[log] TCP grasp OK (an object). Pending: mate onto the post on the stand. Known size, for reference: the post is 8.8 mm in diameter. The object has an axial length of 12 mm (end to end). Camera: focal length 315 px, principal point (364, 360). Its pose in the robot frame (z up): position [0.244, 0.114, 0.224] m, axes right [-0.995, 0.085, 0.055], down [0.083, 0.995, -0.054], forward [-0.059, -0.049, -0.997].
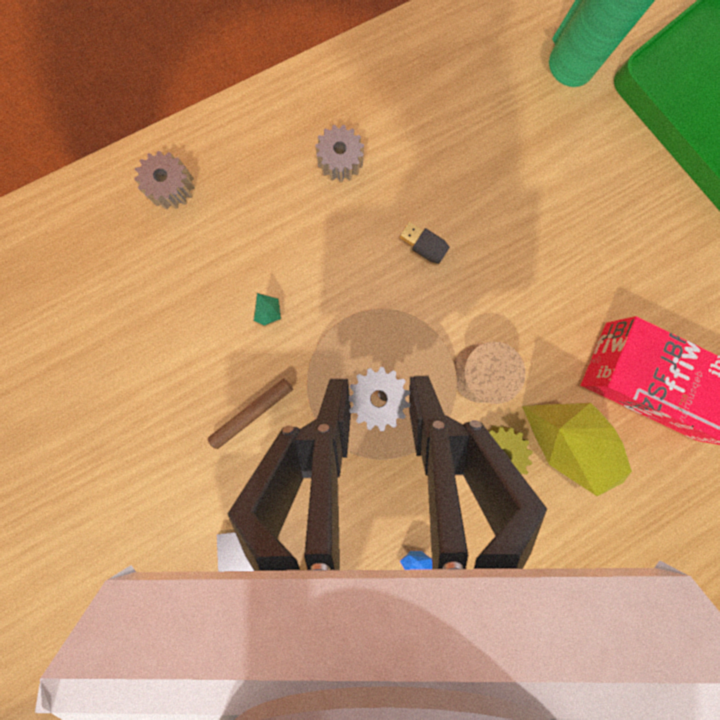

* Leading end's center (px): (378, 398)
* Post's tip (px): (385, 393)
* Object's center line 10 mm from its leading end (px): (378, 398)
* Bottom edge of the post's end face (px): (385, 401)
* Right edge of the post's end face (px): (392, 393)
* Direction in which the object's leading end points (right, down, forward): [0.05, 0.10, 0.99]
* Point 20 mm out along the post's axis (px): (390, 395)
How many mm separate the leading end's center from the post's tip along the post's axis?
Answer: Unclear when looking along the axis: roughly 0 to 19 mm. A look from the side would settle it.
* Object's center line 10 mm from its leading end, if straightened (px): (380, 399)
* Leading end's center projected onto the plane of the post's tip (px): (378, 397)
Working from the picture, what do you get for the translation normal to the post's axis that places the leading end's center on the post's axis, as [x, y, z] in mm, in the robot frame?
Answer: [-4.5, -2.0, 0.0]
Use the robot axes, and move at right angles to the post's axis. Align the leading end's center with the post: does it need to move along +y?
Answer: No
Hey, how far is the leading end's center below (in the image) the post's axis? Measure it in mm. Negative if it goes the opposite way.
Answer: +2.4
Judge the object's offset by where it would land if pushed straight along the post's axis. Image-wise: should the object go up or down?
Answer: Up
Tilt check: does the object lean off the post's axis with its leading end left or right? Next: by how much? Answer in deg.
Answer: 6° right
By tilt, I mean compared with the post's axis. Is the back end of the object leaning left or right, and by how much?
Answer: Left, 6°
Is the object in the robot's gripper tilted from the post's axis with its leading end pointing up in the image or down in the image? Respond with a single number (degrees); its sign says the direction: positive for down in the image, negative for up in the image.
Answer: +3
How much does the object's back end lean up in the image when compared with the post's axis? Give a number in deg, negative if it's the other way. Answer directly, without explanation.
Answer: +3
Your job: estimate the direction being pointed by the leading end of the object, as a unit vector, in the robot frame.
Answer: [-0.10, 0.06, -0.99]
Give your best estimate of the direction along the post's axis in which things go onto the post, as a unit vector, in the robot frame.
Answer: [0.00, 0.00, -1.00]
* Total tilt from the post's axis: 6°
